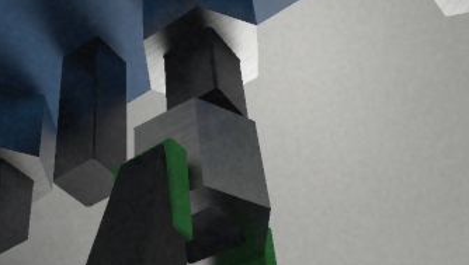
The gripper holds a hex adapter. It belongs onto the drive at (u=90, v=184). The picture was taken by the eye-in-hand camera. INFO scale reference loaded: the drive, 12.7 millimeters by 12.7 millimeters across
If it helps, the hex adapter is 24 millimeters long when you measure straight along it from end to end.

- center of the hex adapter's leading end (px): (193, 148)
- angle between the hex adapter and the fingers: 2.9°
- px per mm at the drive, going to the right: 4.3
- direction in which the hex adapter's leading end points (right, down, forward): [0.00, -0.78, 0.63]
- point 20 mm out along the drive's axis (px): (87, 255)
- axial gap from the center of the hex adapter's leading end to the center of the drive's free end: 0.3 cm
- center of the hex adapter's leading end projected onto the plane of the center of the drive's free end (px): (192, 137)
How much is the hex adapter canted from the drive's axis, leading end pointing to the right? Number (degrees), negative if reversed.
-0.2
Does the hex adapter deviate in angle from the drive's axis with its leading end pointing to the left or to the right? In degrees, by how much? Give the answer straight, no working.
left, 0.2°
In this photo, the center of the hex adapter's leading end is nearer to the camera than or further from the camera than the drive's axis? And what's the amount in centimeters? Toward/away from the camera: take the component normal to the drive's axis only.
nearer, 1.5 cm
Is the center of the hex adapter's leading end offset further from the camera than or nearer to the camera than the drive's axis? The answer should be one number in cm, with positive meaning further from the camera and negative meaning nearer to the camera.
-1.5
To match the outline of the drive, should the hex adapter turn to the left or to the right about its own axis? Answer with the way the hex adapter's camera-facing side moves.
left
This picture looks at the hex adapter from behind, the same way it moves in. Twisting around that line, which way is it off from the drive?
Clockwise.
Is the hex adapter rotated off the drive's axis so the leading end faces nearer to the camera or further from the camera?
further
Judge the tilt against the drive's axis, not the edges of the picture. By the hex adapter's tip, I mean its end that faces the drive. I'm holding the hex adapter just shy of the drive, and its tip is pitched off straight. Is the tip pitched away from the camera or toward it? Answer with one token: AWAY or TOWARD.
AWAY
